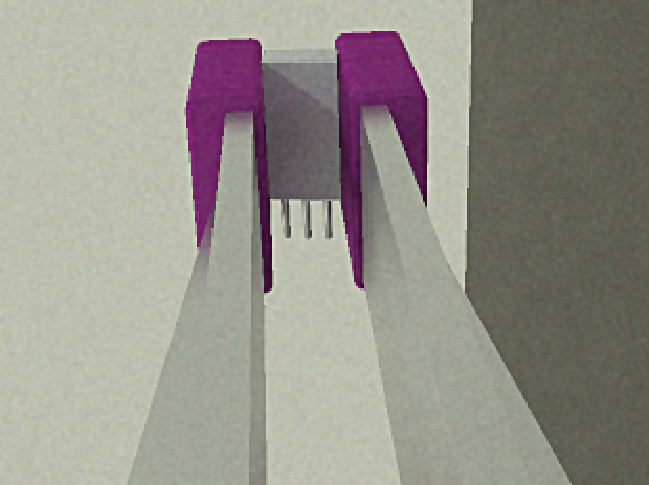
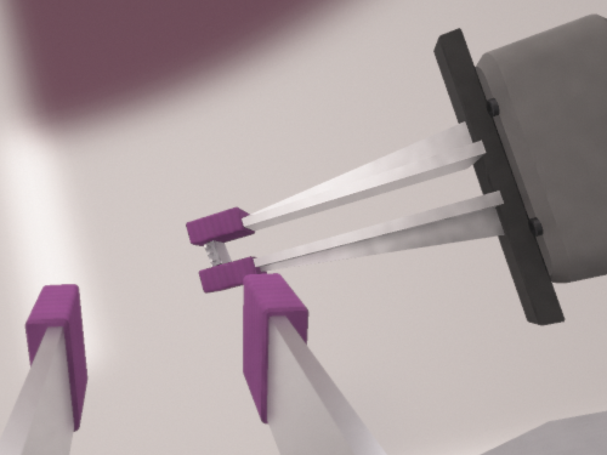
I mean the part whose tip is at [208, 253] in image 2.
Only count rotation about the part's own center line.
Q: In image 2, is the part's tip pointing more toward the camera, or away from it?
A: toward
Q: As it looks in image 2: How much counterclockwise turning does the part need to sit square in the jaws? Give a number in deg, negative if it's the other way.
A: -6.5
